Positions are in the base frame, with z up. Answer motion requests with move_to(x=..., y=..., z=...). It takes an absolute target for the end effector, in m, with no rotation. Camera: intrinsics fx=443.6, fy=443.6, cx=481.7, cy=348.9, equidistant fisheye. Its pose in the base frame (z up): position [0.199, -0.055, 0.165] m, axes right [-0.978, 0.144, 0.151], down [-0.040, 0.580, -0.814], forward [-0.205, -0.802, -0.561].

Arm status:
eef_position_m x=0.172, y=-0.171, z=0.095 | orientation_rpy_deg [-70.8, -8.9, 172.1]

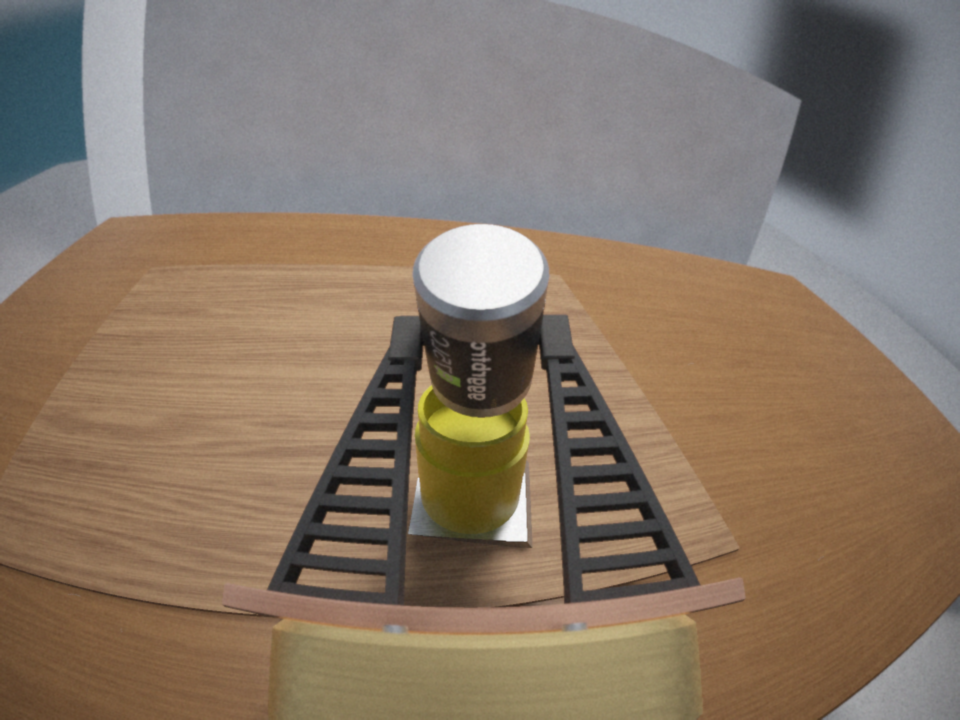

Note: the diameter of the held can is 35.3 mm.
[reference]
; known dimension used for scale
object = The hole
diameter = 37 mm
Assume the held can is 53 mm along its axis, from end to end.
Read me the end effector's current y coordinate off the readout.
-0.171
